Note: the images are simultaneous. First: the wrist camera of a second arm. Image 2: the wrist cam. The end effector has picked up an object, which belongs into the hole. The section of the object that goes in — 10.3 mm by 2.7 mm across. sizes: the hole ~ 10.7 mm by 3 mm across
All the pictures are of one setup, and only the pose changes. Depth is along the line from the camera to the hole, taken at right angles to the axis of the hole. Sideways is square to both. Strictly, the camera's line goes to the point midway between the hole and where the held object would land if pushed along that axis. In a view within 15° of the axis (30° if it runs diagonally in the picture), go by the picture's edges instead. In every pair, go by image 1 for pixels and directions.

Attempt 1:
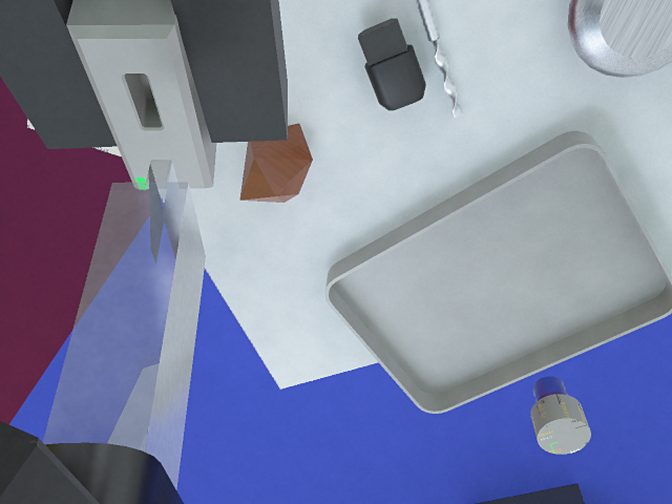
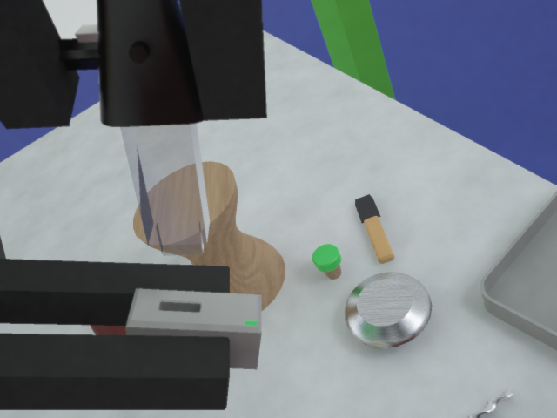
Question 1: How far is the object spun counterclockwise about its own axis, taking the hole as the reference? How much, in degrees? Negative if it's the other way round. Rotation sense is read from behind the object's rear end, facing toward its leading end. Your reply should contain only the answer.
0
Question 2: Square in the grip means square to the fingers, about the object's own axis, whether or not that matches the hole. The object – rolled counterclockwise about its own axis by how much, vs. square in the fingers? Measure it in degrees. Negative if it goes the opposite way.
0
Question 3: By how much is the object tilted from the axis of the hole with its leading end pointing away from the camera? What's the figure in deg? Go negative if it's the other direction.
7
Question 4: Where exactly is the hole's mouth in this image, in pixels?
(143, 103)

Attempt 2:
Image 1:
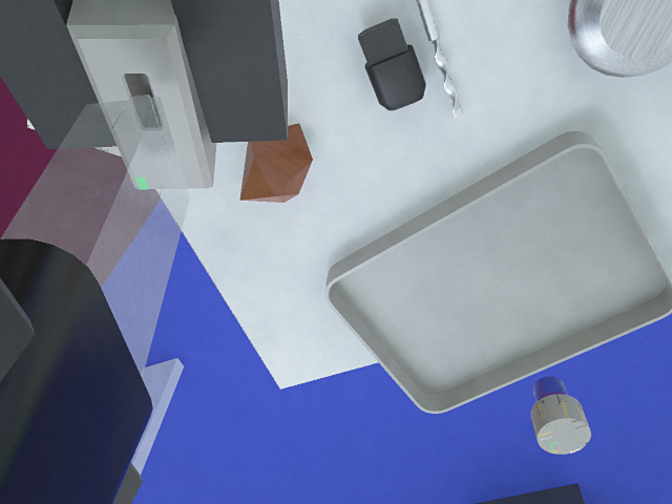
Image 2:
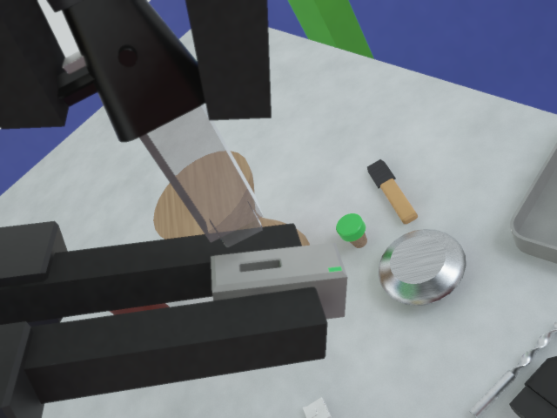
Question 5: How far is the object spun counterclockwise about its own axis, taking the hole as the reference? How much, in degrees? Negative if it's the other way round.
7
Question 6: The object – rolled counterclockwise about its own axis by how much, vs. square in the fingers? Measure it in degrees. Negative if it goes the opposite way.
13
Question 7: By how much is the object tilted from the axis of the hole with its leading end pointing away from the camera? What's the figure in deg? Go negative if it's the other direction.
20
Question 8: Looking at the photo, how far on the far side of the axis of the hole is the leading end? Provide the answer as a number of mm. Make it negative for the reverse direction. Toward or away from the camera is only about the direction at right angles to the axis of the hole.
-4
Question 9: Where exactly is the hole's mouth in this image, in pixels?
(143, 103)

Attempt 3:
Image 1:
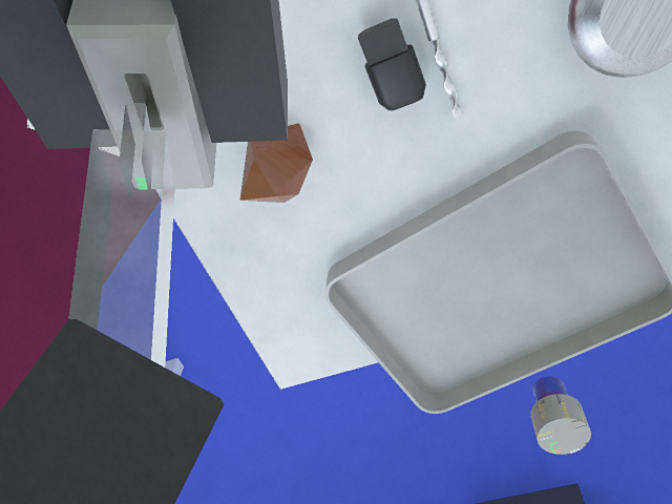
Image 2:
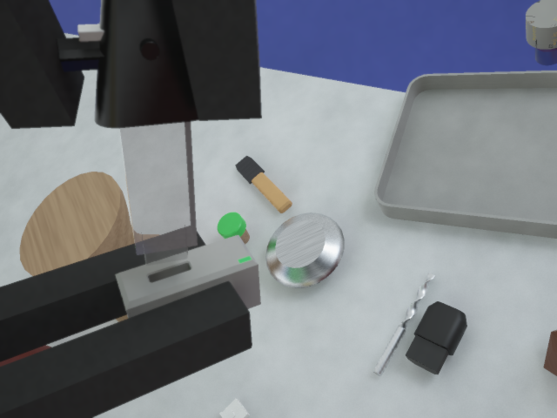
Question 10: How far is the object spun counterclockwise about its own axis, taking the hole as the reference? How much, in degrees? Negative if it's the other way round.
-7
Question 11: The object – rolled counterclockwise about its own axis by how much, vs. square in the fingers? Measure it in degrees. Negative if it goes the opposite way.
17
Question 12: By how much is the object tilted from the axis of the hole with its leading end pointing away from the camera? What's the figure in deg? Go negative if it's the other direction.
-4
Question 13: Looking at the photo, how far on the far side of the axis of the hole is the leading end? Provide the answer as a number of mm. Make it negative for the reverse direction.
0
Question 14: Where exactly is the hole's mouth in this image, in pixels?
(143, 103)

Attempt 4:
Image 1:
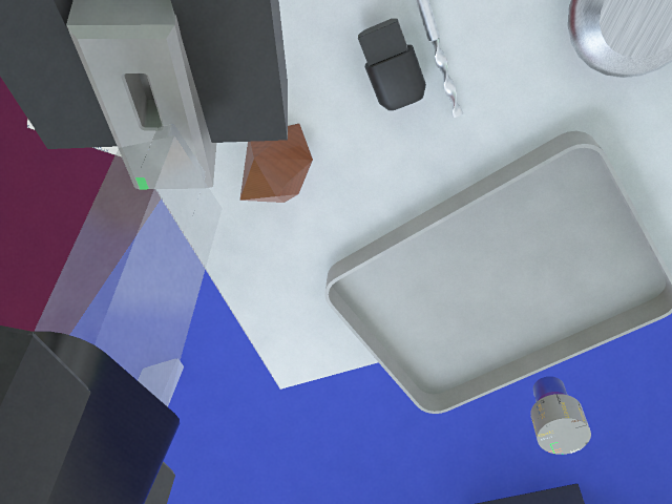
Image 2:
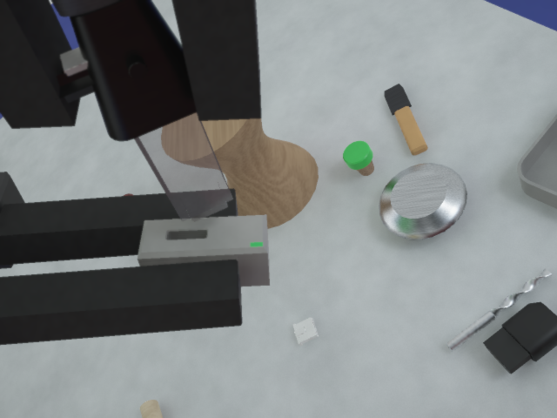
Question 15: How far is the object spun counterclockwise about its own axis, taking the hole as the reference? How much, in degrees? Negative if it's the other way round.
20
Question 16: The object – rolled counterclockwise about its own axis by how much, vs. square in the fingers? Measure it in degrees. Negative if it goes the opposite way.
21
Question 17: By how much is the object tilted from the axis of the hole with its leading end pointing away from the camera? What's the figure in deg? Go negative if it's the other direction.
6
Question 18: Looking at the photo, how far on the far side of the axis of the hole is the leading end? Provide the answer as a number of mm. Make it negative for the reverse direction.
5
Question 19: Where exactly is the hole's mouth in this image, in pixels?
(143, 103)
